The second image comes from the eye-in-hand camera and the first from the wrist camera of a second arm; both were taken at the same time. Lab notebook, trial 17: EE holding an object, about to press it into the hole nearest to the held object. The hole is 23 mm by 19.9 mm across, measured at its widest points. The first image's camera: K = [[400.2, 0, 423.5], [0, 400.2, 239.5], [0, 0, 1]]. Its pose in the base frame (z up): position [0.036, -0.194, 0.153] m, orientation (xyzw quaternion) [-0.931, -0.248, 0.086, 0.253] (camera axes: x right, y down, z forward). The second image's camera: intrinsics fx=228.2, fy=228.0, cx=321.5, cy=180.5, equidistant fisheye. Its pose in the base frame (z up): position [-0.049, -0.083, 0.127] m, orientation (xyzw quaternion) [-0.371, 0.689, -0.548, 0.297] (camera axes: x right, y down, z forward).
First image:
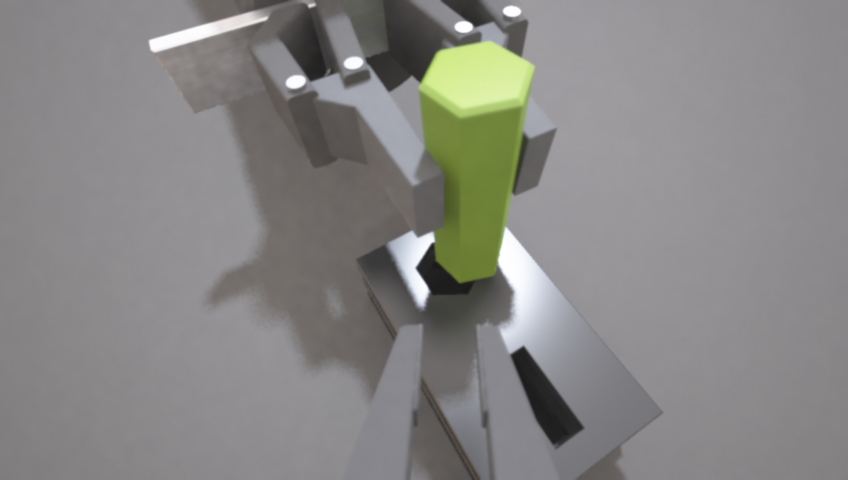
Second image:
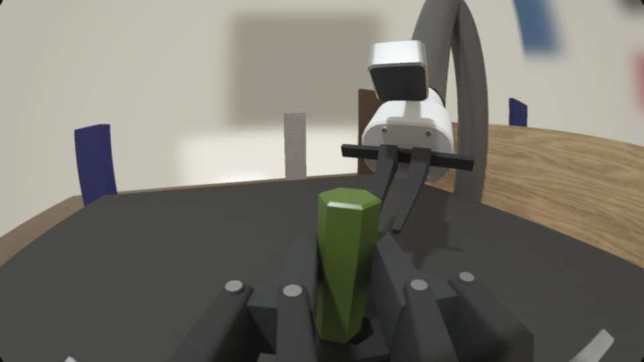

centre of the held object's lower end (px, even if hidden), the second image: (337, 328)
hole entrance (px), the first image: (449, 267)
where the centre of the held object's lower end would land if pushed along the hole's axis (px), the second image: (337, 329)
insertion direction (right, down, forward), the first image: [0.03, 0.51, 0.86]
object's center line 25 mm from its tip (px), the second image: (341, 293)
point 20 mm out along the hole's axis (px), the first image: (450, 236)
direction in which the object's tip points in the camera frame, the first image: [0.08, 0.52, 0.85]
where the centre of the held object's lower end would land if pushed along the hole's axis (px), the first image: (469, 256)
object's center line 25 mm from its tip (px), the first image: (471, 211)
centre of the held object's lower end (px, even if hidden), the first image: (469, 254)
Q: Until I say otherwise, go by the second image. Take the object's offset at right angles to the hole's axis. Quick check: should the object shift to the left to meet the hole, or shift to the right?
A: It should shift to the right.
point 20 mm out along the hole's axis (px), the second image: (355, 301)
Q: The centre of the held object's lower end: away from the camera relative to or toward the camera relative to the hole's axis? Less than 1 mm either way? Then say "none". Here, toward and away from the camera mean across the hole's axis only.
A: toward
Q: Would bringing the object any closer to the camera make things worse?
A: Yes
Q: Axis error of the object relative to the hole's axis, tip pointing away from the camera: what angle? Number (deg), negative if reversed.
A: 1
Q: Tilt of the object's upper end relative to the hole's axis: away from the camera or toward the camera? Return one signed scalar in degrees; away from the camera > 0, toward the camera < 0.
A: -1
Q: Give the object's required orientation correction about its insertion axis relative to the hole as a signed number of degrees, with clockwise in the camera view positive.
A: 10°
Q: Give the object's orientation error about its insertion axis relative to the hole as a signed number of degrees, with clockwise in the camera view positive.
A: -10°
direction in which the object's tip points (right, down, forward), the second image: [-0.03, 0.97, 0.25]
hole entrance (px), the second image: (352, 328)
